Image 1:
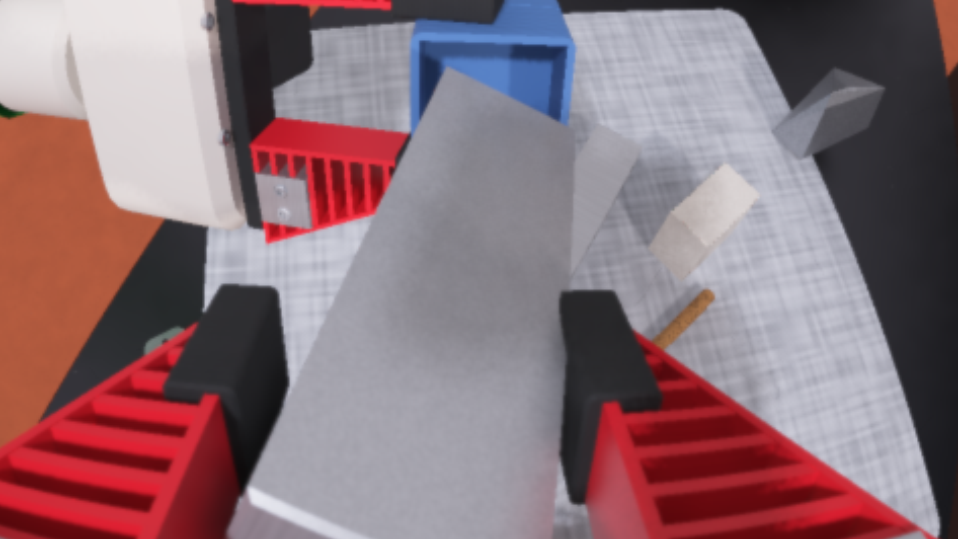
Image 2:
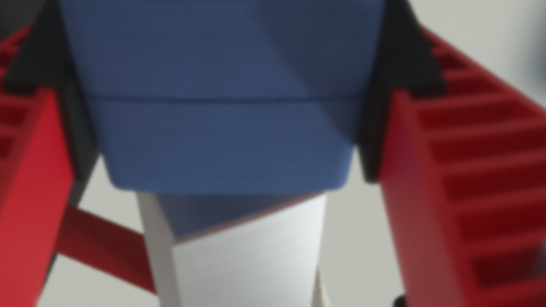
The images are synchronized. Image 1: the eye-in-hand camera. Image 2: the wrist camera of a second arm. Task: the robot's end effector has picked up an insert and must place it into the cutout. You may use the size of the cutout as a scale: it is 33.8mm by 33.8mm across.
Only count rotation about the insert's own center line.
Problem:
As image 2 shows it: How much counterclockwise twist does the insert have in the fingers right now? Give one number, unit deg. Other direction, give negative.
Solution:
23

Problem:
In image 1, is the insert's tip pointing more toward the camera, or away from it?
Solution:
away

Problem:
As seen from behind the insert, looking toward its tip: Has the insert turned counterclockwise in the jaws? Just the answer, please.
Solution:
no

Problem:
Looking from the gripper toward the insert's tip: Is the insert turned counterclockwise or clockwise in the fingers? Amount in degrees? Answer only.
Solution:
clockwise, 23°

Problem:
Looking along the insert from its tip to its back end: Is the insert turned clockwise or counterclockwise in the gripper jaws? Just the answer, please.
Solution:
counterclockwise
